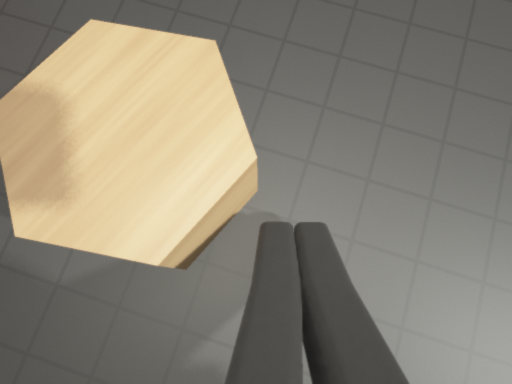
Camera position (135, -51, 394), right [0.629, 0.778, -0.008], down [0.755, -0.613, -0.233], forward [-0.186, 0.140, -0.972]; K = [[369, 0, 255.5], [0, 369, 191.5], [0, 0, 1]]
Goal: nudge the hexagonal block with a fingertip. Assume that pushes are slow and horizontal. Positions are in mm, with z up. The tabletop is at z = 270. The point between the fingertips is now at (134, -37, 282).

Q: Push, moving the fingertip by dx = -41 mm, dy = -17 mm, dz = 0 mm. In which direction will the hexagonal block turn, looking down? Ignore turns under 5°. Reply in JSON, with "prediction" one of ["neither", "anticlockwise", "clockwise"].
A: {"prediction": "neither"}

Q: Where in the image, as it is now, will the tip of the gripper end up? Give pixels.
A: (166, 178)

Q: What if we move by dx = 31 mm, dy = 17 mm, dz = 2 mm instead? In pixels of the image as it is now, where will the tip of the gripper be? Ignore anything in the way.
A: (409, 292)

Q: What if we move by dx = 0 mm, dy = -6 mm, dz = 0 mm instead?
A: (276, 260)
